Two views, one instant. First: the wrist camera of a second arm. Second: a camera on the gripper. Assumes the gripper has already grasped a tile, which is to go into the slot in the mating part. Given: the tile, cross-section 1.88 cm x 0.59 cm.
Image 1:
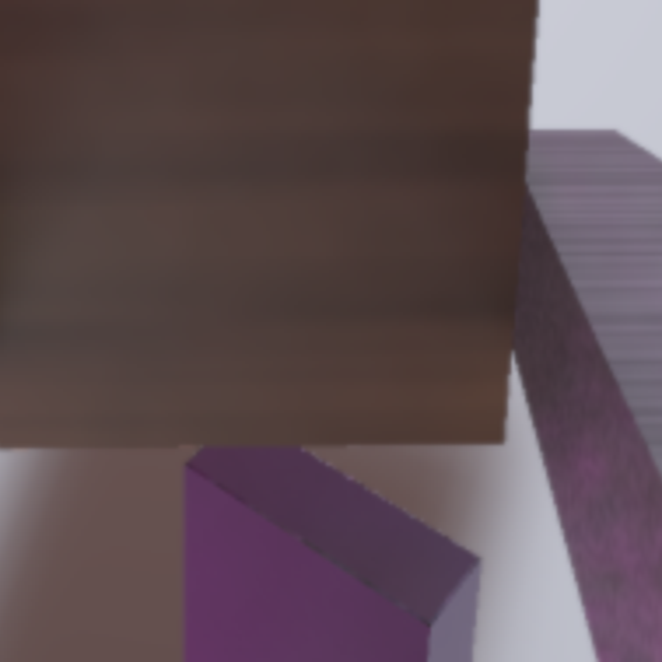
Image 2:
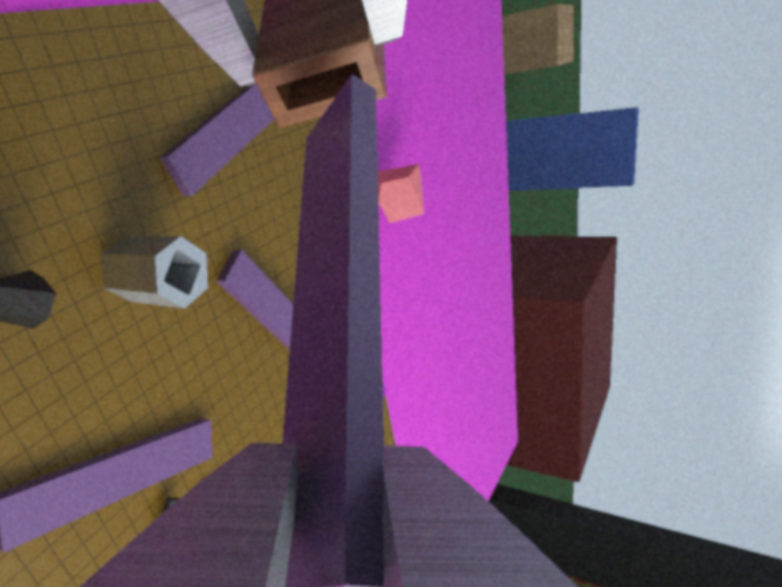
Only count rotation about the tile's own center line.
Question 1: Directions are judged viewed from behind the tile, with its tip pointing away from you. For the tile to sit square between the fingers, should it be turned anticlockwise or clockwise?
anticlockwise

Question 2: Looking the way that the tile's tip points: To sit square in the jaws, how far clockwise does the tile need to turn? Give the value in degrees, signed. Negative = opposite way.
-31.7

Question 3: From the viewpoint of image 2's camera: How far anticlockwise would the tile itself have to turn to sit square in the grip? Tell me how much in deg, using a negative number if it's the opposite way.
31.7

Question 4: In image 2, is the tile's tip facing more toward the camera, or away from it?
away
